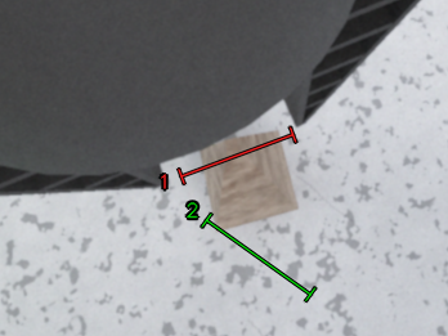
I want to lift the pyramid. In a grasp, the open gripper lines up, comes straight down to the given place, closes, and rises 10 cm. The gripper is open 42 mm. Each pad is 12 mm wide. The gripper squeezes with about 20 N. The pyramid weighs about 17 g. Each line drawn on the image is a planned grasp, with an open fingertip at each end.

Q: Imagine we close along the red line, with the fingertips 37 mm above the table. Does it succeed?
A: Yes.
